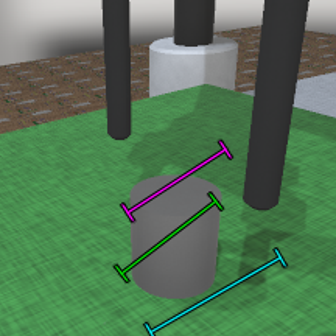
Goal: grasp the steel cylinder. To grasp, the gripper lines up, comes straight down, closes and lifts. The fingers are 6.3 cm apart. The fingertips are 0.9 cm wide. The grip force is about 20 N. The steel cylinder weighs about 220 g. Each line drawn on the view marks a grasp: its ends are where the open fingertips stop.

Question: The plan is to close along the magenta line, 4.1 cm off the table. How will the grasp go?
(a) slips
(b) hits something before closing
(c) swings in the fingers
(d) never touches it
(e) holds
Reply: d
